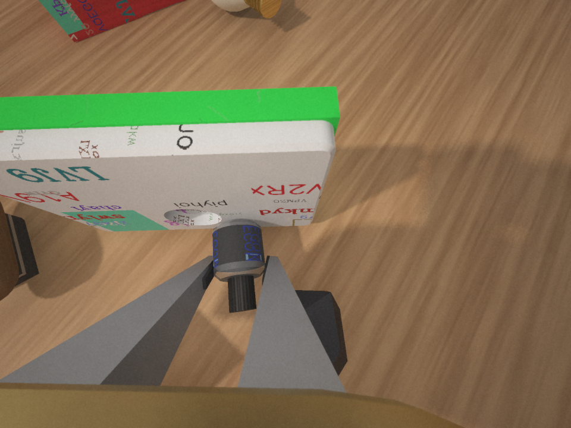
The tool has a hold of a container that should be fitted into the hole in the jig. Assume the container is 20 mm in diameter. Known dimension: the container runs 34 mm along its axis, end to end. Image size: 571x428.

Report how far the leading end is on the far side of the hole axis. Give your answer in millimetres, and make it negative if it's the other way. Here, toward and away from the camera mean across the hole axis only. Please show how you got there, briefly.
Leading end at x=236, y=226, hole at x=194, y=218
Gap along the axis ≈ 1.3 mm
Pushed straight in, it lands at x=237, y=223
Its miss has a component of 3.1 px to the far side
Scale that way ≈ 0.69 px/mm
Offset = 3.1 / 0.69 = 4.5 mm
=> 4.5
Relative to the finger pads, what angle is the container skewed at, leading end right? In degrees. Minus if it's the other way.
-9
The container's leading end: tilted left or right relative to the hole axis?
left
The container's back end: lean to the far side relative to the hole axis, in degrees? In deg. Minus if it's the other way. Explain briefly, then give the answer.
If it were straight, the container would be seen about 75° from end-on
It's seen about 69° from end-on
Its back end leans 75 - 69 = 6° to the near side, so its leading end points to the far side
=> -6
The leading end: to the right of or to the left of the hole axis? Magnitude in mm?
right, 16.9 mm
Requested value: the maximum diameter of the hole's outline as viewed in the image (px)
58 px
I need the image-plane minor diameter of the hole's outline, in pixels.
16 px
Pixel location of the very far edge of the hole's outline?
x=195, y=225
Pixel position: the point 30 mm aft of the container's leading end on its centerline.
x=242, y=300
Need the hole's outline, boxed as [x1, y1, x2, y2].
[163, 209, 221, 225]
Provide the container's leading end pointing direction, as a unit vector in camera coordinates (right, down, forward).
[-0.14, -0.91, 0.38]
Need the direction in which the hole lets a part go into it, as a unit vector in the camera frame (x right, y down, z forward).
[-0.03, -0.95, 0.31]
